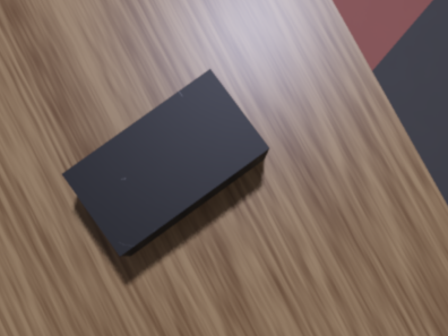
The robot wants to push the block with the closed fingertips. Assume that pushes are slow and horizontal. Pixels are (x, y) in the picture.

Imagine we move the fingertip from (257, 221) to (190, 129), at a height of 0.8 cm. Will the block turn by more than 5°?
Yes

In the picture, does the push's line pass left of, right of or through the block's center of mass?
Right of it

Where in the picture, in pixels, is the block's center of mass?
(169, 166)
